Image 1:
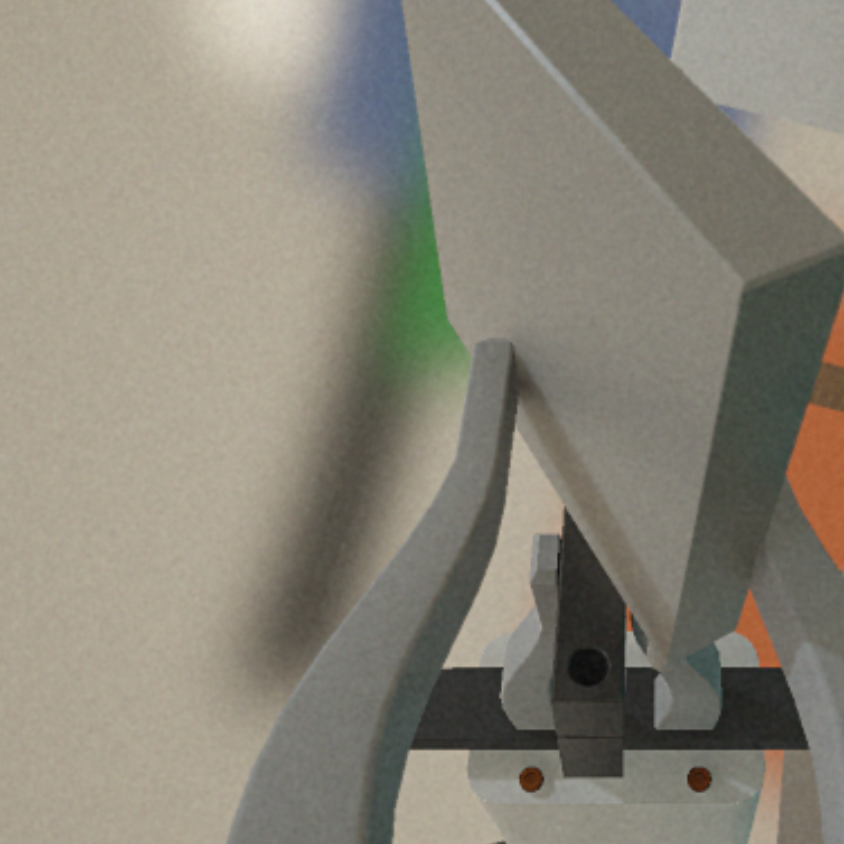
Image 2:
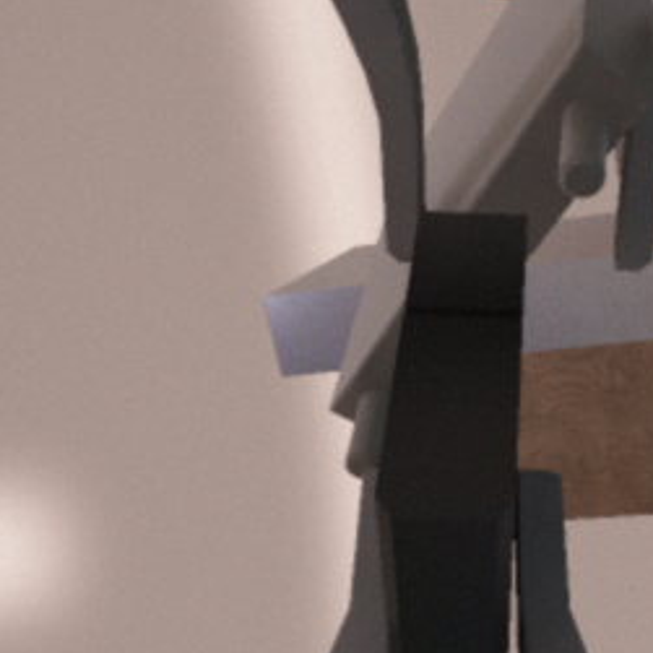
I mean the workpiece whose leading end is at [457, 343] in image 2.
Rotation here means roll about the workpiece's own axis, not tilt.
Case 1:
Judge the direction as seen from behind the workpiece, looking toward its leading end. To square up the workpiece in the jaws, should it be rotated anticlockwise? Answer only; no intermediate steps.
No
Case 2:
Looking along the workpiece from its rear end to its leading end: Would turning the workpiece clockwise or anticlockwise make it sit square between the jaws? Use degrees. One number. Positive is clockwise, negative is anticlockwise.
31
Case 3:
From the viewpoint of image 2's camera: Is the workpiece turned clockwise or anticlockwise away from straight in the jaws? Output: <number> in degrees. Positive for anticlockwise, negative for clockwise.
-31
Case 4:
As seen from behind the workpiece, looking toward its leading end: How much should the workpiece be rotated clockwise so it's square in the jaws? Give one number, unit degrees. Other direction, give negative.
31
